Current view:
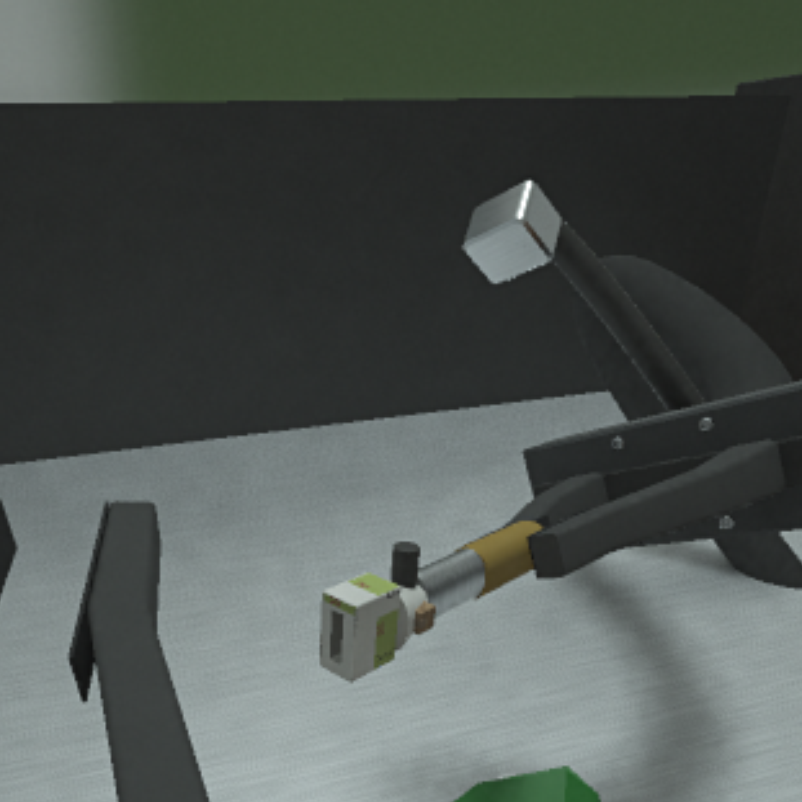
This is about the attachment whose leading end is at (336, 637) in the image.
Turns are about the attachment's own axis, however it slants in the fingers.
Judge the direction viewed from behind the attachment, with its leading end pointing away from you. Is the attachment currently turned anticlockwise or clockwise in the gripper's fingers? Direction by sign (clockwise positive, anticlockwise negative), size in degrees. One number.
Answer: -24
